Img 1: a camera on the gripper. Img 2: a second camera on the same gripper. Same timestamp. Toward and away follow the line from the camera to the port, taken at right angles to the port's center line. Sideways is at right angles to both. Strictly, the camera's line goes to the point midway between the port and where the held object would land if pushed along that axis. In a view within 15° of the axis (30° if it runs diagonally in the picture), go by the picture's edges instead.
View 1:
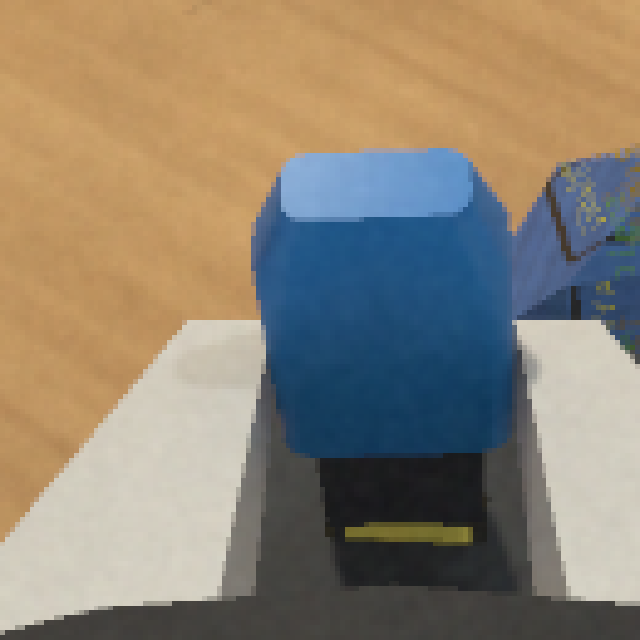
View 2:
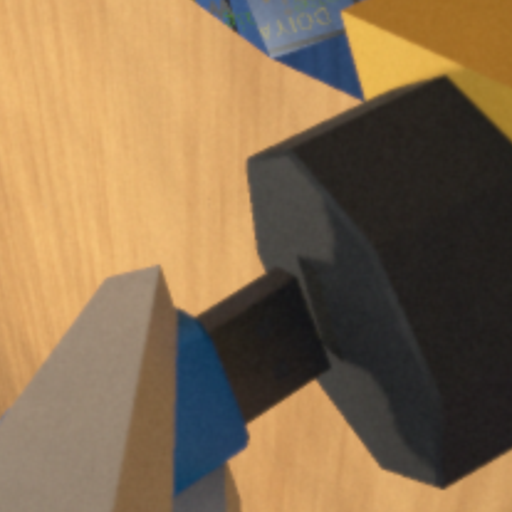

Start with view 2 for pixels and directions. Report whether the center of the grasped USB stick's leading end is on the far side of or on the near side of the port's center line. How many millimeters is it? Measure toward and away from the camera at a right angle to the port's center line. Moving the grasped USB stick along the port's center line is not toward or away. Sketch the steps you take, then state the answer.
View 2: tip at (305, 316), port at (320, 308)
View 1: tip at (406, 499), port at (407, 515)
Let g be the gap along the axis, d the offset away from view 2's camera, and s the offset downward in view 2
s ≈ 0.0 mm
In view 2 it looks 1.8 mm out along the axis: 0.96 g + 0.28 d = 1.8
In view 1 it looks 1.2 mm out along the axis: 0.58 g + 0.72 d - 0.39 s = 1.2
Solving: g = 1.8 mm, d = 0.2 mm
Answer: Far side, 0.2 mm
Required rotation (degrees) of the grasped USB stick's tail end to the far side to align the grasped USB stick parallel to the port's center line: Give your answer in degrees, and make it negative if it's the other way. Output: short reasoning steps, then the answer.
Tip at (305, 316)
10 mm back along its center line: (230, 364)
If it were straight, that would be at (224, 358)
The difference has a component of 1.3 px to the near side
At about 2.08 px/mm, that's 1.3 / 2.08 = 0.6 mm
Its tail end leans asin(0.6 / 10) = 3° that way, so its tip points to the far side
Answer: +3
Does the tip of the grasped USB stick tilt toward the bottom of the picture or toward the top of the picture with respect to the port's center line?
Up
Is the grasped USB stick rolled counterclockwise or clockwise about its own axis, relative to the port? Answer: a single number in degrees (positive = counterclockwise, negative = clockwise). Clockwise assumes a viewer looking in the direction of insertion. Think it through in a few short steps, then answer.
Across its tip, its midline runs from (287, 269) to (322, 362)
Matched to the port, that would run from (288, 270) to (320, 361)
So it's rolled about 3° counterclockwise
Answer: +3
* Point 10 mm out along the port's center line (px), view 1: (406, 435)
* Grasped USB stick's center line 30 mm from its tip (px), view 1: (383, 264)
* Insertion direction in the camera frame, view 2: [0.86, -0.37, 0.34]
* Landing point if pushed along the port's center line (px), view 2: (319, 308)
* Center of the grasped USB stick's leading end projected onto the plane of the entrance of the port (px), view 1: (406, 514)
